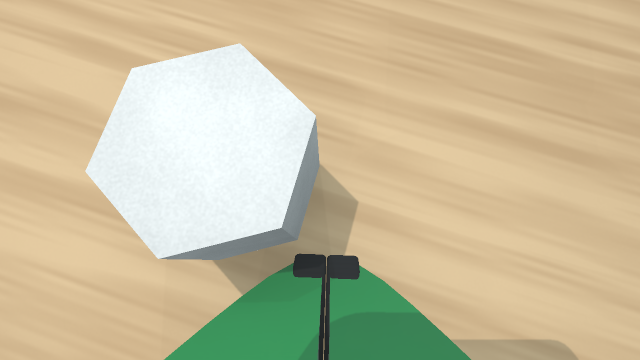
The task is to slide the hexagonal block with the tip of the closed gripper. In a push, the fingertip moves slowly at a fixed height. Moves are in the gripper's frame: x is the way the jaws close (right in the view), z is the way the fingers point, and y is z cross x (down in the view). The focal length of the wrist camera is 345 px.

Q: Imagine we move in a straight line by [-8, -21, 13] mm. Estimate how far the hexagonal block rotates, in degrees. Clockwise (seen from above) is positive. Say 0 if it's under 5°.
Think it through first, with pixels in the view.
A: The push goes from [325, 280] to [301, 191].
In the view, it goes mostly up.
The center of mass is at [228, 167]. Projected to the push's height, it's at [240, 179].
The push's line passes right of the center of mass.
Pushing up, right of the center of mass, turns it counterclockwise.
Answer: -26

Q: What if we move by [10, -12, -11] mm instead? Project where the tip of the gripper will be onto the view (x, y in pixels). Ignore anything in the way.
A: [369, 264]
